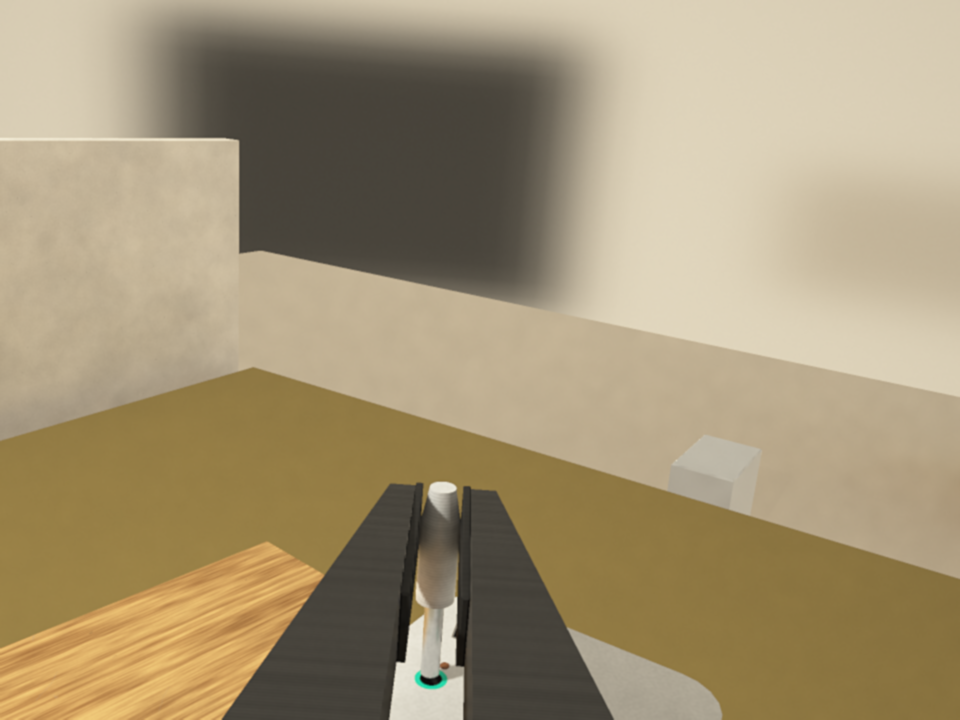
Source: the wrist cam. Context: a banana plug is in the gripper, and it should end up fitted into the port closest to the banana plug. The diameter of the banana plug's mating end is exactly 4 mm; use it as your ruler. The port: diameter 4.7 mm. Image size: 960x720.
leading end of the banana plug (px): (429, 674)
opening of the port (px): (430, 678)
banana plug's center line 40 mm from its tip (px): (442, 499)
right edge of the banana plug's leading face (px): (436, 674)
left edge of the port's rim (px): (419, 678)
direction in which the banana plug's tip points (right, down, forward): [-0.07, 0.96, 0.28]
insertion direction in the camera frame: [-0.07, 0.96, 0.28]
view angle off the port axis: 53°
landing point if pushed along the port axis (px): (429, 678)
